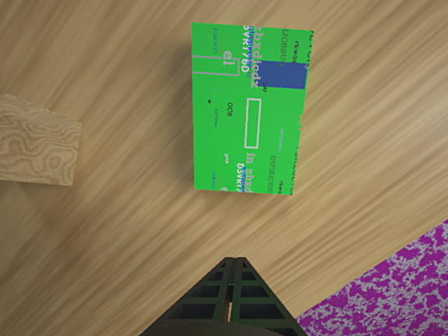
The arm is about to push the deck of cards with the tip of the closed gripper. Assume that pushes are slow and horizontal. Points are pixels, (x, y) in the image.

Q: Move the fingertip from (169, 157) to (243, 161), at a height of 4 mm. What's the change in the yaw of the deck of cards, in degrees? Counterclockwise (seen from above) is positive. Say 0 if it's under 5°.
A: 35

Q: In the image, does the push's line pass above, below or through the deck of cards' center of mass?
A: Below it

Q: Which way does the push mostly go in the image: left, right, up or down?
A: right
